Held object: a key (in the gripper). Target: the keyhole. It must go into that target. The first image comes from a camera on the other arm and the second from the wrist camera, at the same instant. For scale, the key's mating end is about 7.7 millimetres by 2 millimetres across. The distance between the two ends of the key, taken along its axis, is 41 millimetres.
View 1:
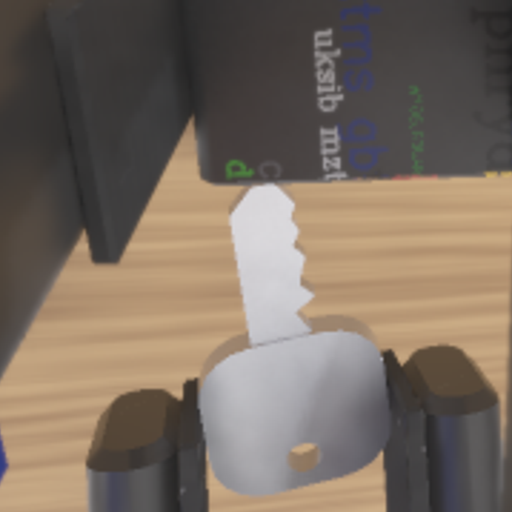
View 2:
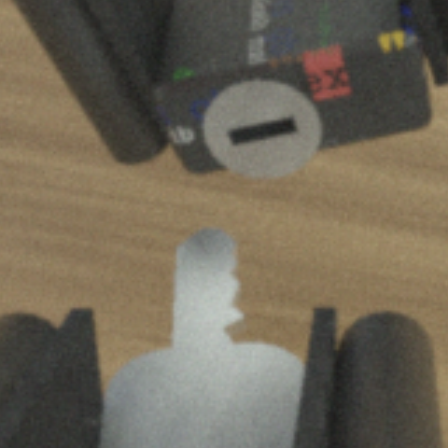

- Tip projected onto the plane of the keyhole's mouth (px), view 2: [215, 190]
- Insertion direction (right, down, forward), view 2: [-0.01, -0.75, 0.66]
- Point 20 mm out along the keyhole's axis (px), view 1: [337, 309]
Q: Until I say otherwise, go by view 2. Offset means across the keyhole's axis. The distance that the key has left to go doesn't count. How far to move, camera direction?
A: 9.3 mm toward the camera.
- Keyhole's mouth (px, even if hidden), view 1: [325, 142]
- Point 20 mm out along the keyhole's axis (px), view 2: [256, 244]
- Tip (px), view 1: [261, 180]
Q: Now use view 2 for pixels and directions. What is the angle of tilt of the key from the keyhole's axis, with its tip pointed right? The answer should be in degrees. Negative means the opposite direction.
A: -2.9
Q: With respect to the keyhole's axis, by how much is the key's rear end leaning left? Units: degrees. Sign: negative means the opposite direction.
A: -2.9
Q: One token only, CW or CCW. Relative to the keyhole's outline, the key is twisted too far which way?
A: CW
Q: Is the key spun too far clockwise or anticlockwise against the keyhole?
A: clockwise
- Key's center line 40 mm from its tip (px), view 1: [307, 471]
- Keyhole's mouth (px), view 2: [262, 131]
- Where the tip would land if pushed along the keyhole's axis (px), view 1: [255, 111]
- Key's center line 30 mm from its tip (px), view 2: [208, 429]
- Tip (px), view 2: [211, 234]
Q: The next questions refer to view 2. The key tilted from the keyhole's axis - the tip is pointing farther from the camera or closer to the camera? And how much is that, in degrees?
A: Farther, 1.0 degrees
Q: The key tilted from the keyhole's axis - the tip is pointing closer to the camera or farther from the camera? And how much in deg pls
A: Farther, 1.0 degrees
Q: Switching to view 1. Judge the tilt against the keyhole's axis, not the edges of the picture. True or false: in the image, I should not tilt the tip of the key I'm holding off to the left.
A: True
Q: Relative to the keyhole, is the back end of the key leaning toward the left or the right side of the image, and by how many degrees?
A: Toward the right side, 3.1 degrees
